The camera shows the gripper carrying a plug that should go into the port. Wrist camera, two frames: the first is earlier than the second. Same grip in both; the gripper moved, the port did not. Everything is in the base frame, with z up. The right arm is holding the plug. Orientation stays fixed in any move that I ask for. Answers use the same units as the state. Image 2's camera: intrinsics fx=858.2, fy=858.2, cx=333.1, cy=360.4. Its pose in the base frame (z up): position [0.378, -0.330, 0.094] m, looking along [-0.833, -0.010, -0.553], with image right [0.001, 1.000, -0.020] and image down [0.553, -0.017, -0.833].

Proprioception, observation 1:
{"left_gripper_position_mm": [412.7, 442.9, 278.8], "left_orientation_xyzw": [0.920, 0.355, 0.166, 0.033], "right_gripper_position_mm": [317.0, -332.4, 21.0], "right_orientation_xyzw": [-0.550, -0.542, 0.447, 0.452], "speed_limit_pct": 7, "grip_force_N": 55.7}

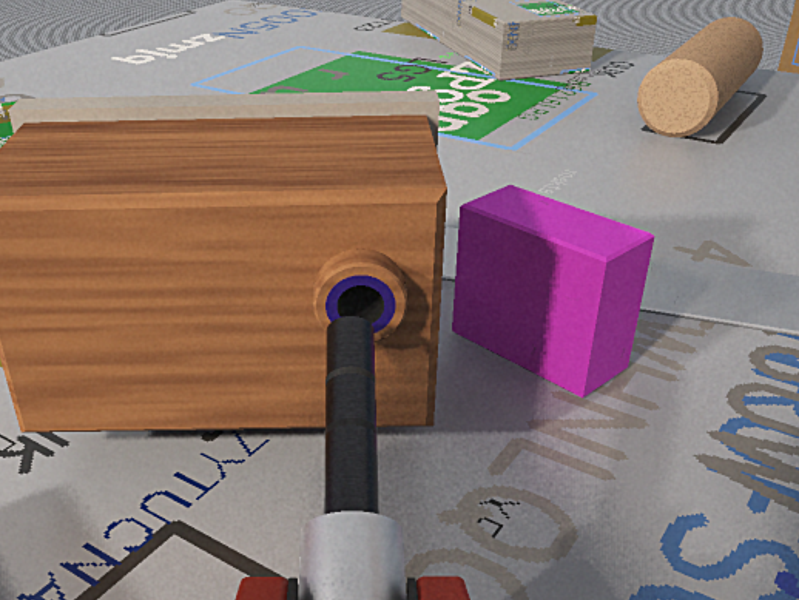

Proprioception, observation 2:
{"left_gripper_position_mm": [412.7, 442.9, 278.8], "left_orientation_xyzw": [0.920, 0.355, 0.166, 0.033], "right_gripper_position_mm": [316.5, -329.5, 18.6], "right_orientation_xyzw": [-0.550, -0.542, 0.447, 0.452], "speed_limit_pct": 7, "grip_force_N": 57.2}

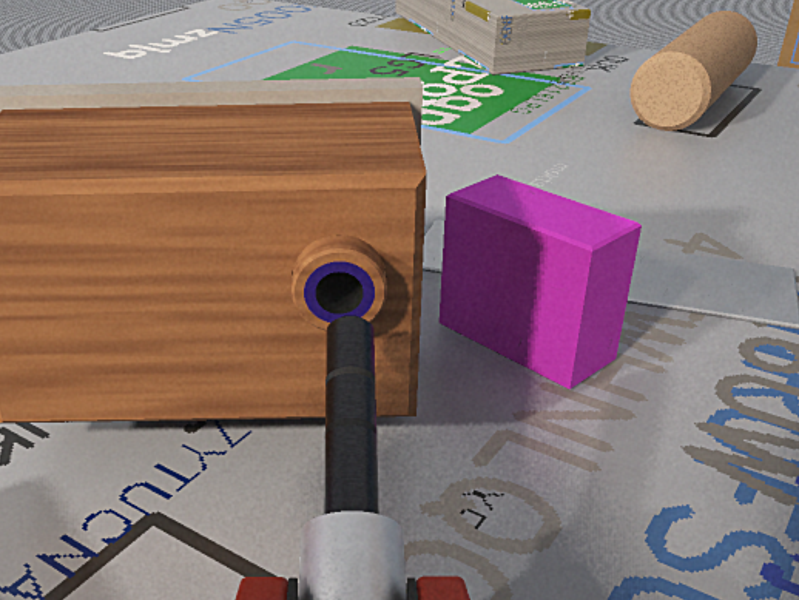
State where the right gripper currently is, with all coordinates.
[316.5, -329.5, 18.6]
